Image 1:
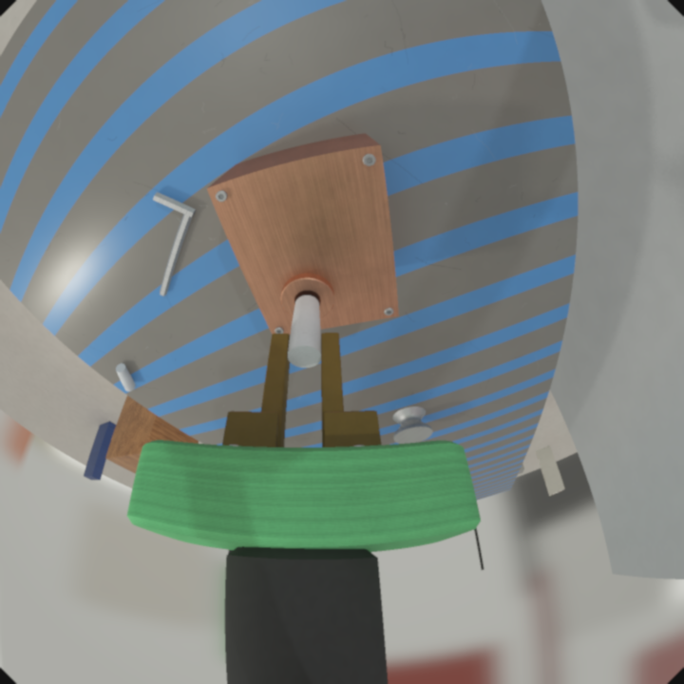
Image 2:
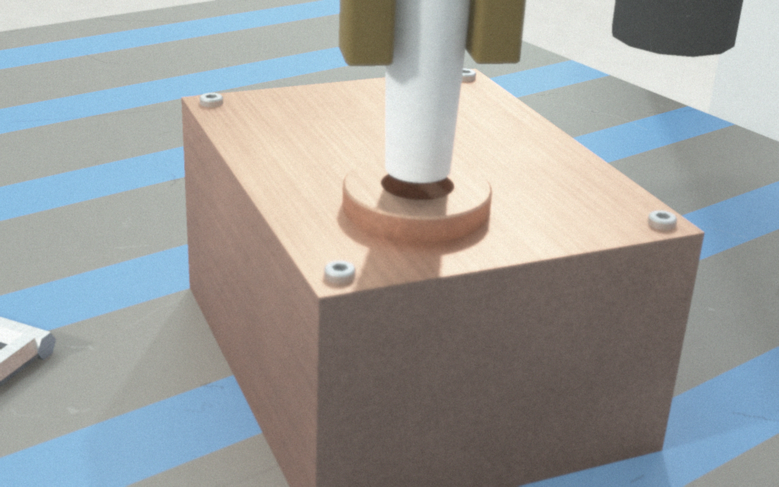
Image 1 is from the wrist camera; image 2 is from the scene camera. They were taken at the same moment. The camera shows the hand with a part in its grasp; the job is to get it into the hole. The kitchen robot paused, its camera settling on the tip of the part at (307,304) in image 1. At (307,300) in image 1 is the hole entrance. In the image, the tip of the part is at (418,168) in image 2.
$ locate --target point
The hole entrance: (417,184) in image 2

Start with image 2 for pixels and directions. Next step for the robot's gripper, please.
It's lined up and straight, so slide it straight in.
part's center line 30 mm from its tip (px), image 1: (304,349)
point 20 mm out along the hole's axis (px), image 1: (306,328)
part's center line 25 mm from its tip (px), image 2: (426,35)
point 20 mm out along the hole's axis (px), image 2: (424,79)
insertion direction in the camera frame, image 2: [-0.04, 0.89, 0.46]
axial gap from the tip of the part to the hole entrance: 3.1 mm
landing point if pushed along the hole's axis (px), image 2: (417,184)
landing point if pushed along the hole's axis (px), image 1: (307,300)
